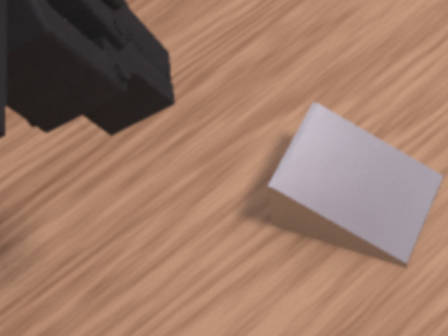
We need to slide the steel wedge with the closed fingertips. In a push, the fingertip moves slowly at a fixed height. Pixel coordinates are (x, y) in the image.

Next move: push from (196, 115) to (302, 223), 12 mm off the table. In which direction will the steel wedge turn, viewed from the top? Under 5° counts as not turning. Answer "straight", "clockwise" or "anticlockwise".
anticlockwise
